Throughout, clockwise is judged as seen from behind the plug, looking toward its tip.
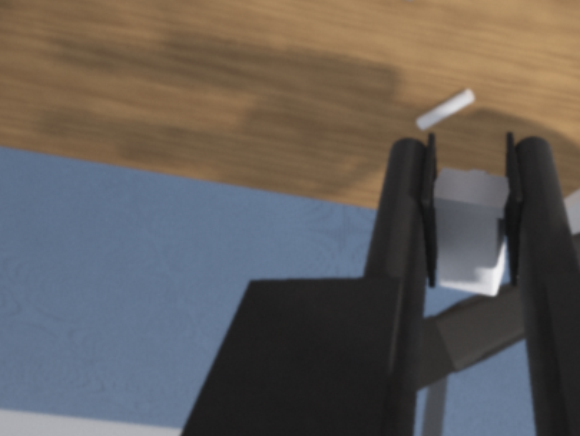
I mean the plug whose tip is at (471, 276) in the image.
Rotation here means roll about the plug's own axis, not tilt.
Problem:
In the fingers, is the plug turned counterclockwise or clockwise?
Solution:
Clockwise
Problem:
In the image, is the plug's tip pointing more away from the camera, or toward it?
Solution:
Away
